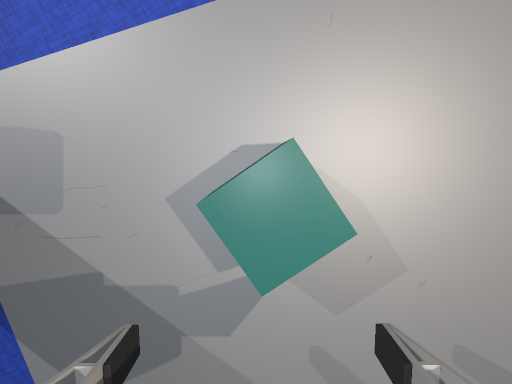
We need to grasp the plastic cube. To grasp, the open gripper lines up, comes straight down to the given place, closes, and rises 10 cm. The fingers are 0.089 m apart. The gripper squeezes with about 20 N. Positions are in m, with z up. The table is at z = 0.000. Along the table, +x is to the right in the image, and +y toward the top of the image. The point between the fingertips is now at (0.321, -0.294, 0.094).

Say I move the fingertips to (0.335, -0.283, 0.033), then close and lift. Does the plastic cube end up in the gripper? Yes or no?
No

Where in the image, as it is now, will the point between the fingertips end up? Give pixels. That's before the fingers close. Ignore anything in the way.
(280, 257)

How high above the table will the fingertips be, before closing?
0.033 m
